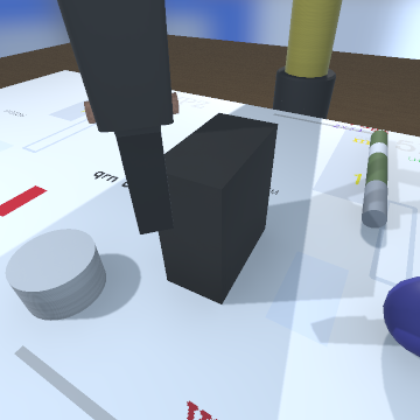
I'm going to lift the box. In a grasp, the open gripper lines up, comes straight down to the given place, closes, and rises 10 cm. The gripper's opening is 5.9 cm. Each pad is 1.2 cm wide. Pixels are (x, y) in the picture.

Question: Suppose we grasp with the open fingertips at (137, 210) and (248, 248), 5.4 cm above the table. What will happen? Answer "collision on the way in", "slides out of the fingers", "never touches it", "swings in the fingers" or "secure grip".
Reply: secure grip
